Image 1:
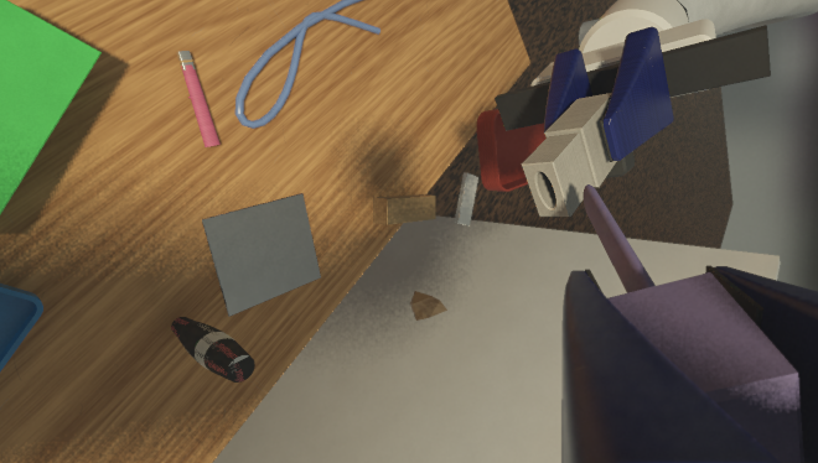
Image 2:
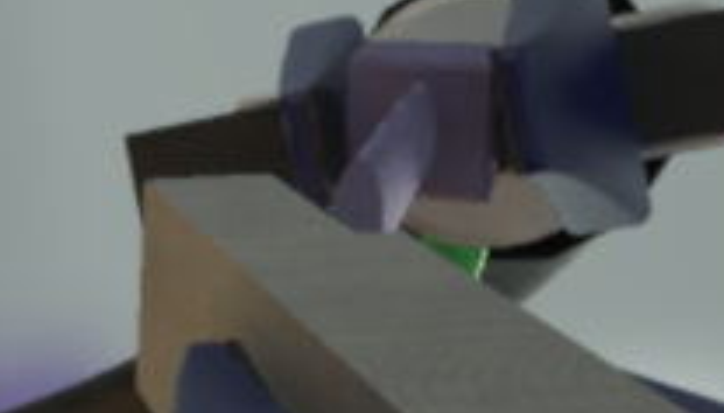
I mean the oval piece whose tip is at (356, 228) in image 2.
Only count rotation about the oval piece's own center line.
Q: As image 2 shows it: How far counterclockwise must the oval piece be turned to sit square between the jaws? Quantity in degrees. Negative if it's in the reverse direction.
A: 16

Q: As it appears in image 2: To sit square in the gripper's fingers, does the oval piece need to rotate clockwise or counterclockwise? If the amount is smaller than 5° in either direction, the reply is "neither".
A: Counterclockwise

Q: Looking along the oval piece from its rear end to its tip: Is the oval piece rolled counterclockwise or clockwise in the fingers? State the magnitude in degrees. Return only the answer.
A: Counterclockwise, 16°

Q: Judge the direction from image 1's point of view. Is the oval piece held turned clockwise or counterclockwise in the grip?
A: Counterclockwise
